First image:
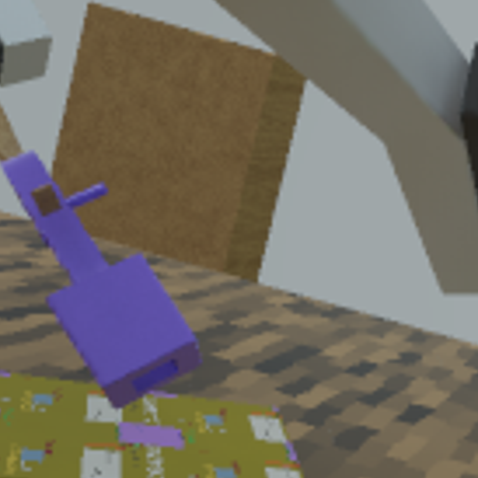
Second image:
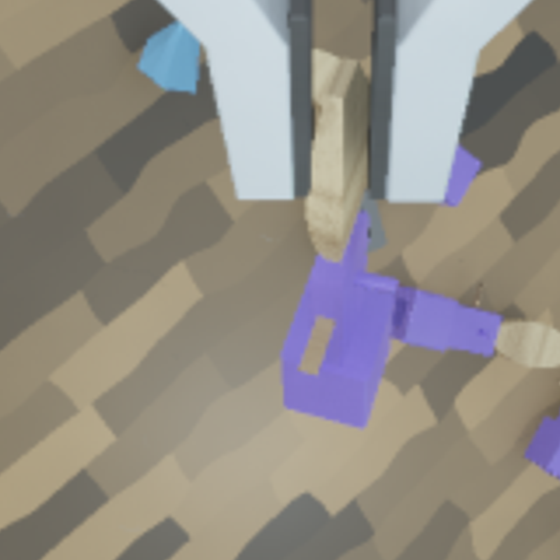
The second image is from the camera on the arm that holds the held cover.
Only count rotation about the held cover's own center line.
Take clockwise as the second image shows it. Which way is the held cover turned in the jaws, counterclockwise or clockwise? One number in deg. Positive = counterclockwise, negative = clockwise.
-16
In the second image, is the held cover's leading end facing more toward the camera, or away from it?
Away
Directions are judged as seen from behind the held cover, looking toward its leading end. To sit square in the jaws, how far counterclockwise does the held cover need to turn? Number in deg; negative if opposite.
16
